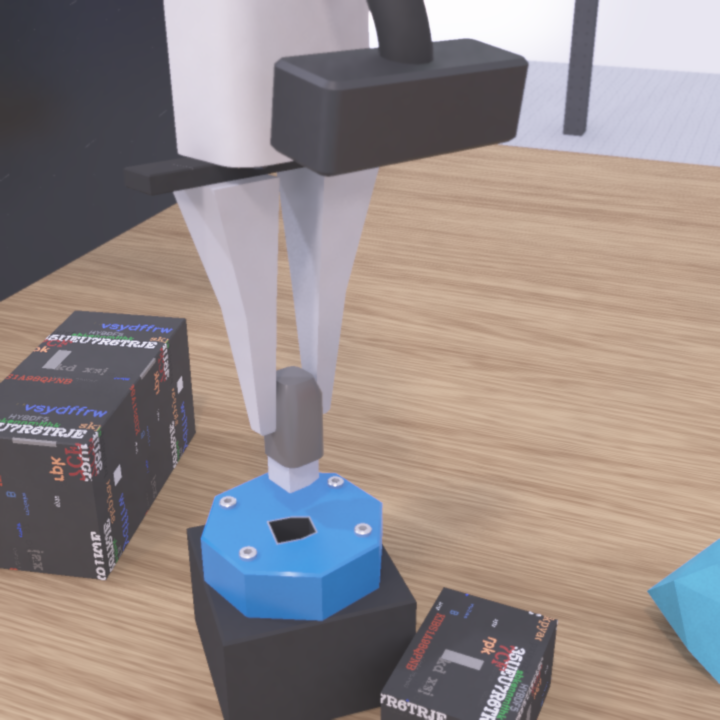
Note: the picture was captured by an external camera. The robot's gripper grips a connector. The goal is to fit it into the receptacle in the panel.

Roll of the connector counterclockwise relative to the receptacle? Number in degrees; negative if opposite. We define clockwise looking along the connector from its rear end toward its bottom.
+20
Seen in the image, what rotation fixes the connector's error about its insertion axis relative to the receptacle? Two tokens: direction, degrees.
clockwise 20
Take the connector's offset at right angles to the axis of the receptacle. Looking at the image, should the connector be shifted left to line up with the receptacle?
Yes
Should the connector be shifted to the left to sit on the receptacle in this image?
Yes
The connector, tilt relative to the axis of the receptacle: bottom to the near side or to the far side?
near side
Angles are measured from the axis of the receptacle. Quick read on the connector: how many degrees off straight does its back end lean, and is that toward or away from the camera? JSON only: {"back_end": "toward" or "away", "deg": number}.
{"back_end": "away", "deg": 2}
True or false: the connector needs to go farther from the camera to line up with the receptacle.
False
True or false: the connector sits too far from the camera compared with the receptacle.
True
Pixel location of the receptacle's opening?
[292, 528]
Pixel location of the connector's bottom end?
[295, 479]
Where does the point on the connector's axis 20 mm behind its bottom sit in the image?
[293, 430]
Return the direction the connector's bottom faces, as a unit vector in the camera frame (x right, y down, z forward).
[0.01, 0.91, 0.41]
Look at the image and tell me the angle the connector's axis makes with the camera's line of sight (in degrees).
59 degrees
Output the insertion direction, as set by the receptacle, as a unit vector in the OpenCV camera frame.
[0.00, 0.89, 0.45]
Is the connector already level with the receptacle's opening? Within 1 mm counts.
no
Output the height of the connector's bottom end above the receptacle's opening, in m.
0.0123 m
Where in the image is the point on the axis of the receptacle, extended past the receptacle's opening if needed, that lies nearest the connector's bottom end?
[291, 499]
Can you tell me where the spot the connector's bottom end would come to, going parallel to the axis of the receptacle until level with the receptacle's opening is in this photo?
[296, 508]
